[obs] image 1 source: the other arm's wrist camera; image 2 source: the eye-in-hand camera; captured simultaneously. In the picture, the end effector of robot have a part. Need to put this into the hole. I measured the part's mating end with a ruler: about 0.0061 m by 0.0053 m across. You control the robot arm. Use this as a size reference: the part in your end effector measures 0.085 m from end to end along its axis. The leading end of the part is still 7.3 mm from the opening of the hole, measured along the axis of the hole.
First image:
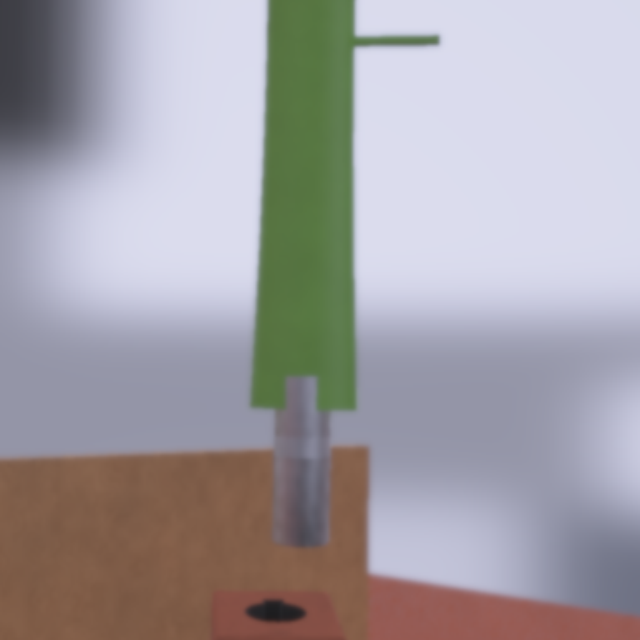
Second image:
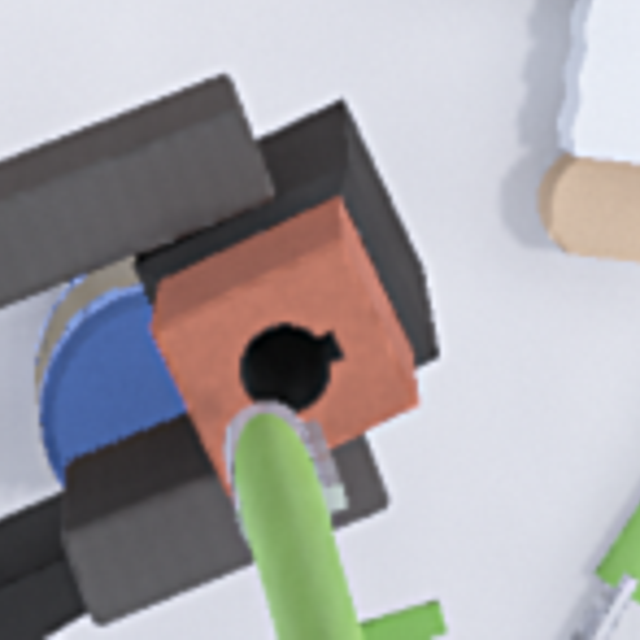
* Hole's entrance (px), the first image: (275, 612)
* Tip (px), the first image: (300, 542)
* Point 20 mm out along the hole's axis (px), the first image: (282, 401)
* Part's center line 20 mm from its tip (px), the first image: (304, 324)
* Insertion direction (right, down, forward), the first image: [-0.03, 1.00, 0.09]
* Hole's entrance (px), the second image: (285, 369)
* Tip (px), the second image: (265, 444)
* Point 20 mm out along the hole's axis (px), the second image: (283, 464)
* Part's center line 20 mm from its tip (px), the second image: (291, 537)
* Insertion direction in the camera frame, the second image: [-0.03, 0.01, 1.00]
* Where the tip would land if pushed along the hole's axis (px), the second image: (267, 410)
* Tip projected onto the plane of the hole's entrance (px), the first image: (297, 620)

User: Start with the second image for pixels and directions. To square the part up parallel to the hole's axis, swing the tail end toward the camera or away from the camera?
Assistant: Away

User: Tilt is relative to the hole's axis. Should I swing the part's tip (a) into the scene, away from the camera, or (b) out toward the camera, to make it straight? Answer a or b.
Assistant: b

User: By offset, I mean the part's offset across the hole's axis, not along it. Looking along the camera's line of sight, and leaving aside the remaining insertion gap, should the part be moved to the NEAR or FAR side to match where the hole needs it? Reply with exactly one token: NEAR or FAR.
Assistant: NEAR

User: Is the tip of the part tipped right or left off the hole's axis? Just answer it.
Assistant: Left

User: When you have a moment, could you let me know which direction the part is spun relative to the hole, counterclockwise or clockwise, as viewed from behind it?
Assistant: Clockwise

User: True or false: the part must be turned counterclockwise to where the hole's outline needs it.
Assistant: True

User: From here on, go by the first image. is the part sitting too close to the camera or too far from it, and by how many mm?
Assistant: too close to the camera, 2.0 mm

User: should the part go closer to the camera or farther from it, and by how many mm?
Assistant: farther from the camera, 2.0 mm
